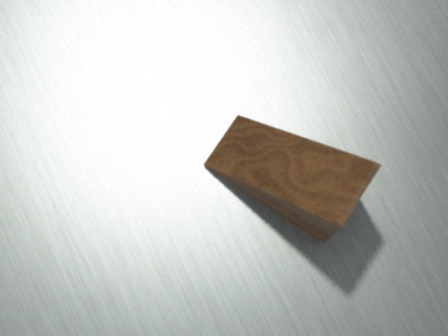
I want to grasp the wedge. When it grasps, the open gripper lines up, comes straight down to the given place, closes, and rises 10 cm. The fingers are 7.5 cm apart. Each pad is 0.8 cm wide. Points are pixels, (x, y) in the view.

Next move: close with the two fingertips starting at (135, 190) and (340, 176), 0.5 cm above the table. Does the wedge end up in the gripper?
No.
